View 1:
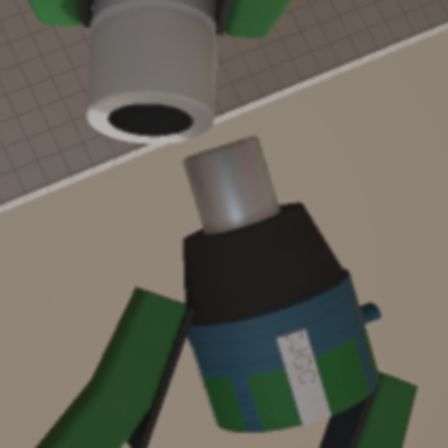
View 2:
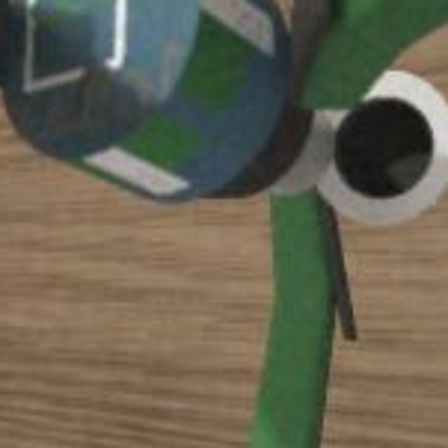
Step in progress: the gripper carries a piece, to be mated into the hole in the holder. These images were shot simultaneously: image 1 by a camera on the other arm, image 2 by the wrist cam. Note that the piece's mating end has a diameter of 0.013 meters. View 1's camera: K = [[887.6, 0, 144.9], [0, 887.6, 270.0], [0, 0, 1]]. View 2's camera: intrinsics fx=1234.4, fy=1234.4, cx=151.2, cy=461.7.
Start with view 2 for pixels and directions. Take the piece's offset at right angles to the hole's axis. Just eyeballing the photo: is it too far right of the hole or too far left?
It's too far left.
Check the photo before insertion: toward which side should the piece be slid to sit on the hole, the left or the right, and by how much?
The right, 12 mm
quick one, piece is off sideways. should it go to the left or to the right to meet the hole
to the right
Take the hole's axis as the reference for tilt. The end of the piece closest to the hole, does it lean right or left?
It leans right.
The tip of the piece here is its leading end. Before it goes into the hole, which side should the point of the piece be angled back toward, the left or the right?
It should be angled back toward the left.
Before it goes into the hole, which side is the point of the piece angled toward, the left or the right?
It's angled toward the right.
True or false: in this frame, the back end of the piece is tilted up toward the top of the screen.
True
